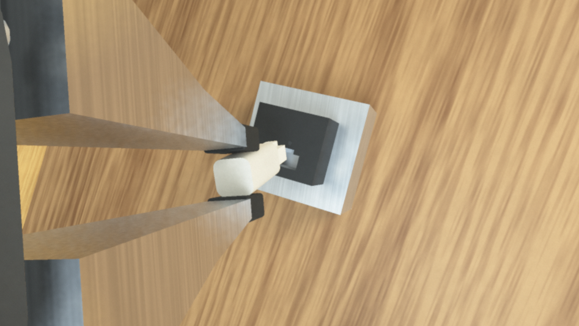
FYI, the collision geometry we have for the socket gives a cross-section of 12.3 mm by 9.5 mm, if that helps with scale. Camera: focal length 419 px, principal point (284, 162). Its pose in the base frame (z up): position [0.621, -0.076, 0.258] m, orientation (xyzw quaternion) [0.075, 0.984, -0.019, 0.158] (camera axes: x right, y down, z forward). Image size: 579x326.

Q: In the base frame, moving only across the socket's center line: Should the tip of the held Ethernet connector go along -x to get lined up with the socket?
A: no
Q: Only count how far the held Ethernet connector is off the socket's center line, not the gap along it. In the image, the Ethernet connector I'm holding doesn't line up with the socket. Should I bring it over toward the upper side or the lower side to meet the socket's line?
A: lower
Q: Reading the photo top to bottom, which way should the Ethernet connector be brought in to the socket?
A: Toward the bottom
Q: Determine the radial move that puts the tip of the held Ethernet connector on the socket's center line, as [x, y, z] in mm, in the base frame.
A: [0.8, 2.6, 0.0]
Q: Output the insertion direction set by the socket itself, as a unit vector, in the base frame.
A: [0.00, 0.00, -1.00]
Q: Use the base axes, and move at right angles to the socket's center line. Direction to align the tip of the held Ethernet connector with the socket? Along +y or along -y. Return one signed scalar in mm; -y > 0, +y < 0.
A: -2.6
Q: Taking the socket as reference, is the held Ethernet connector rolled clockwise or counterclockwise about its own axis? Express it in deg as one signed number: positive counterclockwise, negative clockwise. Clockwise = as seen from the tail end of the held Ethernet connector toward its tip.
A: 19
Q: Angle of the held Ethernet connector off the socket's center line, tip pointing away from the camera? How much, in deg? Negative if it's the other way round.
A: 4
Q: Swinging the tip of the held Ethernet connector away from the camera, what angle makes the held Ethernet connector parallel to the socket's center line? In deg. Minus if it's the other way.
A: -4
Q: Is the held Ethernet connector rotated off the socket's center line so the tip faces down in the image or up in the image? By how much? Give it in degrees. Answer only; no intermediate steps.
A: 12° up
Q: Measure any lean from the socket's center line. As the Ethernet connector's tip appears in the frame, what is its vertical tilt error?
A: Tip tilted up
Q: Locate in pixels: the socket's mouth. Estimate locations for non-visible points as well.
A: (285, 160)
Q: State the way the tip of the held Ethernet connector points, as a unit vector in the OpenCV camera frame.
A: [0.25, -0.19, 0.95]
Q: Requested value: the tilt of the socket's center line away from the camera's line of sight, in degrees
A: 18
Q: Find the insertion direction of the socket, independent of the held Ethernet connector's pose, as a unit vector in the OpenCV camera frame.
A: [0.31, 0.01, 0.95]
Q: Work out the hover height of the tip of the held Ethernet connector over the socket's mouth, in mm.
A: 19.2
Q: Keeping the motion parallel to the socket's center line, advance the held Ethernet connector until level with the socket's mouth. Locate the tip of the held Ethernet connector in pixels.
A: (286, 154)
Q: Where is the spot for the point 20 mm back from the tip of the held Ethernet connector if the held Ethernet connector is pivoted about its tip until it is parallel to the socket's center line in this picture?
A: (256, 151)
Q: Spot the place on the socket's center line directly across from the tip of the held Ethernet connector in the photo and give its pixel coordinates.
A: (272, 159)
